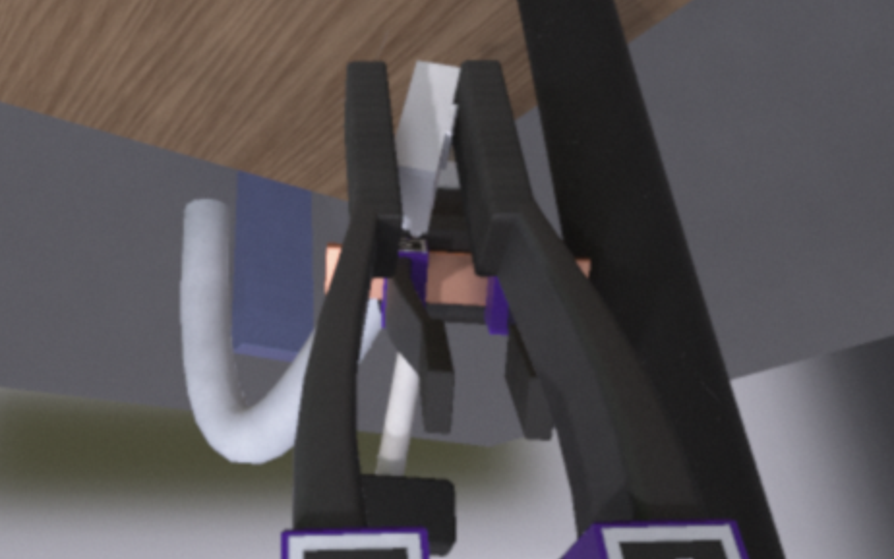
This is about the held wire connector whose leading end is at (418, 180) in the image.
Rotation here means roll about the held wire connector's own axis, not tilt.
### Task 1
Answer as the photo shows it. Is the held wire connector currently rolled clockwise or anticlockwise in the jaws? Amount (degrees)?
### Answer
17° clockwise

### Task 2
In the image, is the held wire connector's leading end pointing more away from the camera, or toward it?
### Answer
Away

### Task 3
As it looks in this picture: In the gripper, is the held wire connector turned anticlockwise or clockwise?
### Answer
Clockwise
